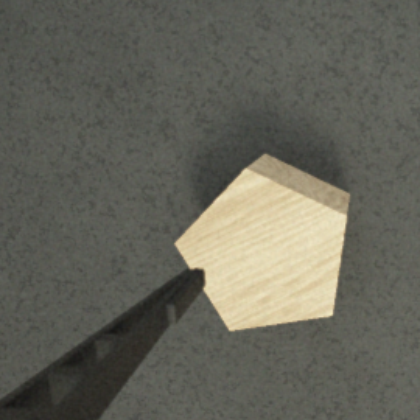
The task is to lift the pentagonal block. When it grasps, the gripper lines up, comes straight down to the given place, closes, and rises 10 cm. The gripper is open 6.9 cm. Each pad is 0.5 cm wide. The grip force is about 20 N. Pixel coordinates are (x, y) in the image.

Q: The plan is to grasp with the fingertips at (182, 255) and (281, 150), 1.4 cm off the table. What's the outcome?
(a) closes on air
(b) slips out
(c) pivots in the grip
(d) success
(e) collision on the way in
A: d
